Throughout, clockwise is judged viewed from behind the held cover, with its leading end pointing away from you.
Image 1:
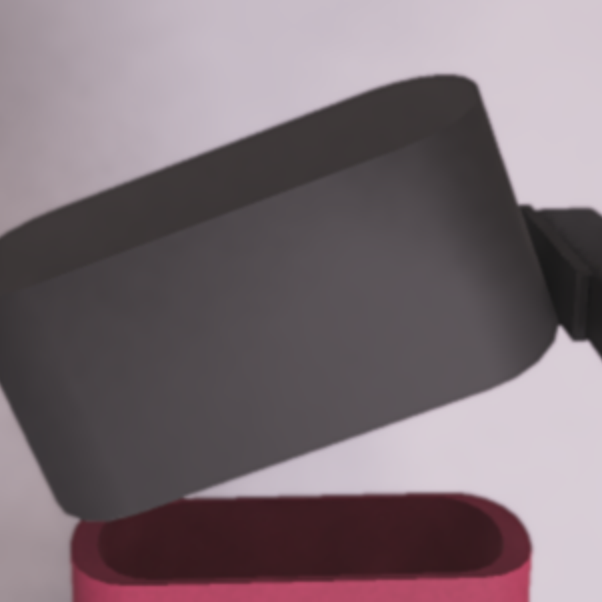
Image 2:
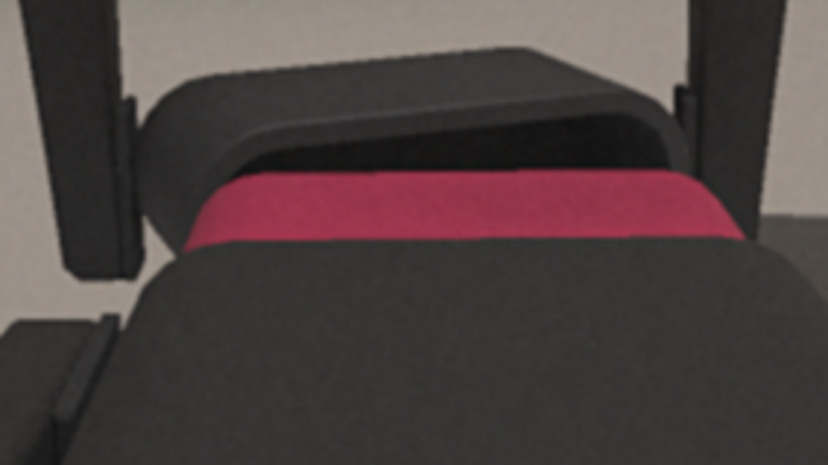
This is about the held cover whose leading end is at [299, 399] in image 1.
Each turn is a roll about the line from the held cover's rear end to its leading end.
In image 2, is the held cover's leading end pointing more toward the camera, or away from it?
Toward
